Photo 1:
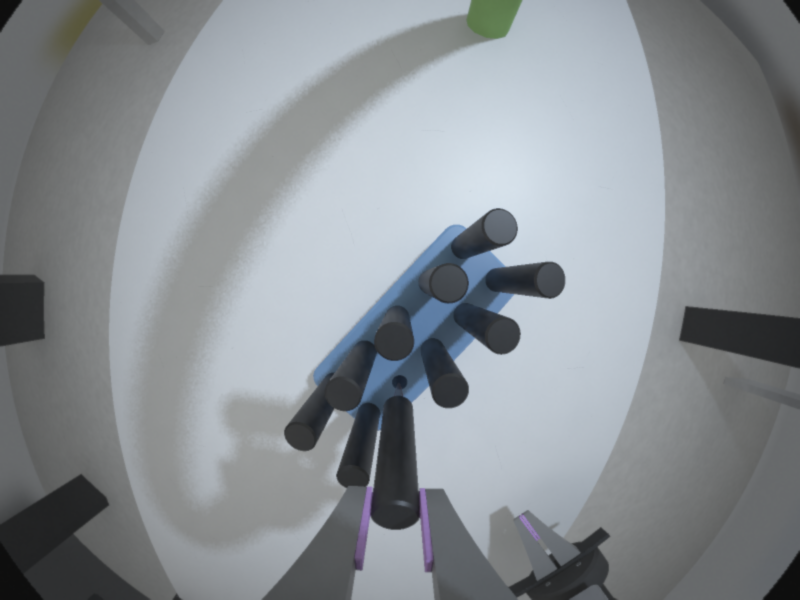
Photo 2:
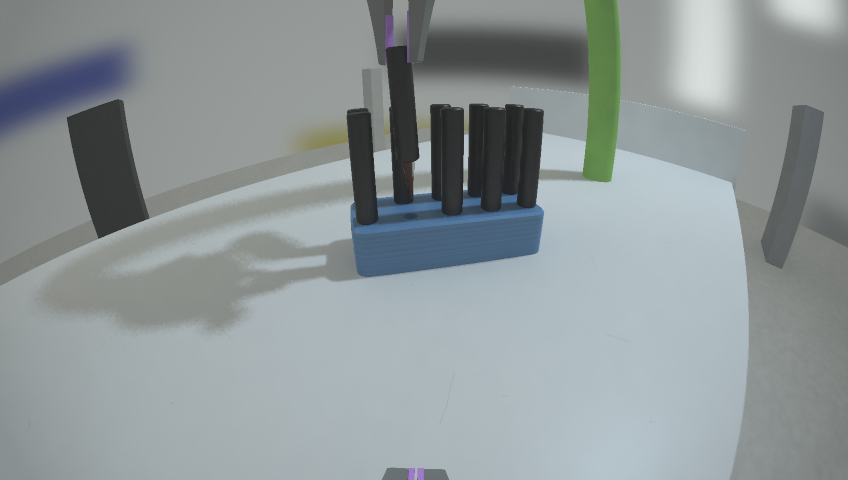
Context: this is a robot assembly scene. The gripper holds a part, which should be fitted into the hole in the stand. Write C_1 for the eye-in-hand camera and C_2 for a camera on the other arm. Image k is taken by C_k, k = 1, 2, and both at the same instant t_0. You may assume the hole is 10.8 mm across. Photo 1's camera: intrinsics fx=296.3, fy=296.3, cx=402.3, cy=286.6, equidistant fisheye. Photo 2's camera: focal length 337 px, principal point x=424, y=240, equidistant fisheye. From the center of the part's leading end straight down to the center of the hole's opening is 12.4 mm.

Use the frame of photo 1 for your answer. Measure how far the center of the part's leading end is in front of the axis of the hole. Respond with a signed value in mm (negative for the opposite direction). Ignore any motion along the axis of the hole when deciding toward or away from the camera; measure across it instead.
2.8

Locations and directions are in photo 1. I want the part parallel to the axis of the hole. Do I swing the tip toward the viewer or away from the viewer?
away

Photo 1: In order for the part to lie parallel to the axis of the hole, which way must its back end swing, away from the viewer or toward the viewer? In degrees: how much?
5° toward
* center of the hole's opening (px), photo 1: x=399, y=382
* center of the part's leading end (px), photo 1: x=398, y=384
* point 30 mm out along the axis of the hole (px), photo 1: x=399, y=399
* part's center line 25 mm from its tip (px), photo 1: x=398, y=402
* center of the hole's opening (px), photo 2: x=410, y=216
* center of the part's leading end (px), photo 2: x=411, y=199
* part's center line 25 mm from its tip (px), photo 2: x=408, y=167
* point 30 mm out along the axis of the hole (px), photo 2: x=408, y=177
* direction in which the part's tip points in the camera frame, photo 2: [0.07, 0.85, 0.52]
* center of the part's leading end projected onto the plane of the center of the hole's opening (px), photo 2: x=412, y=214
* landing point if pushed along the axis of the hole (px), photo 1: x=399, y=378

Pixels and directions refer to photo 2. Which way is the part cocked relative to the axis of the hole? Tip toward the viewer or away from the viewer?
away

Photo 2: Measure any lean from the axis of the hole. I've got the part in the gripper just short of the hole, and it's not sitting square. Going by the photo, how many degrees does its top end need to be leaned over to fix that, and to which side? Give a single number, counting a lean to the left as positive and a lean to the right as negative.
-3°

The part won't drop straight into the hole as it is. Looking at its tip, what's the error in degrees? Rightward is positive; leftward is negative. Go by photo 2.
+3°
